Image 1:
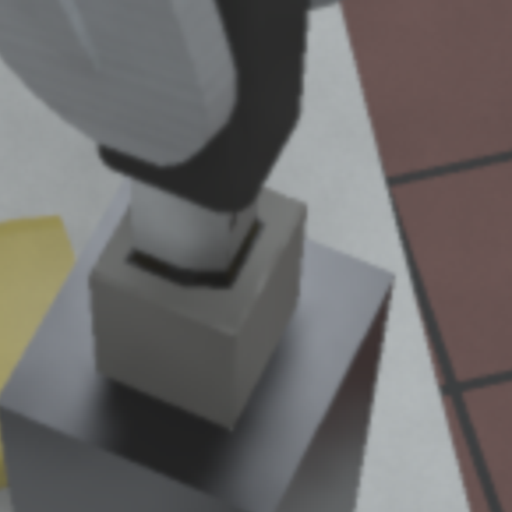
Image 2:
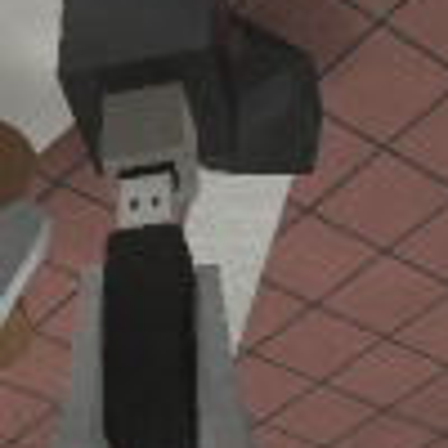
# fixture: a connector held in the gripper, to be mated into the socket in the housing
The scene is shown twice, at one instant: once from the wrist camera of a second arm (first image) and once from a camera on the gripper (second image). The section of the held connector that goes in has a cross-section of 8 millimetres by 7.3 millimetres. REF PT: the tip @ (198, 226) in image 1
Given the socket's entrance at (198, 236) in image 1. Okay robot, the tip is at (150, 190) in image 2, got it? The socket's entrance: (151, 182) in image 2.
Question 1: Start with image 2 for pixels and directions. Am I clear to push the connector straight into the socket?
Yes. It's lined up and straight, so push it straight in.
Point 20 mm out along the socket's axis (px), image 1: (200, 79)
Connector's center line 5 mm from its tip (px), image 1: (198, 189)
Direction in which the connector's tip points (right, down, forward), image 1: [-0.01, 0.41, 0.91]
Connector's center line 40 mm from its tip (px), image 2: (151, 404)
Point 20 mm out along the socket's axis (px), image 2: (151, 281)
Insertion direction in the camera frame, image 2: [0.01, -0.67, 0.74]
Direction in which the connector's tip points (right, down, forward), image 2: [0.00, -0.67, 0.74]
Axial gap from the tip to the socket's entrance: 1.7 mm
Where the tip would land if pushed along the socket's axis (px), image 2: (150, 183)
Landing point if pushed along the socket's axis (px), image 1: (198, 238)
